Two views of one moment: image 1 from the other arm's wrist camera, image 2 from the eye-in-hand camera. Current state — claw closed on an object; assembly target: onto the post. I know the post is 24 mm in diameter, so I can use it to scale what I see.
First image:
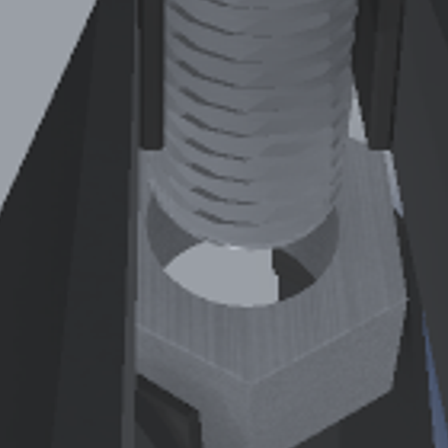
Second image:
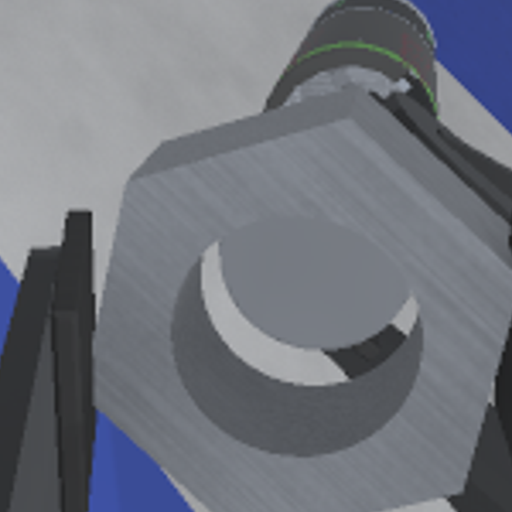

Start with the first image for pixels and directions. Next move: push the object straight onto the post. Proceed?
Yes. It's lined up and straight, so slide it straight on.
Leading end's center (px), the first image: (242, 221)
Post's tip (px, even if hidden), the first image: (245, 173)
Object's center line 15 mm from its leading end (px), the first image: (238, 290)
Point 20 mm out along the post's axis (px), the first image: (239, 270)
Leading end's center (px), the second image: (311, 280)
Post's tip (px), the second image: (317, 257)
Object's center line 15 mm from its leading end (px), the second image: (300, 321)
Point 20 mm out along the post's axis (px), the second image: (304, 307)
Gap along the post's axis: 9.6 mm
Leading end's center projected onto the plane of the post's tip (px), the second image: (317, 257)
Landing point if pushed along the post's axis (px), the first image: (245, 173)
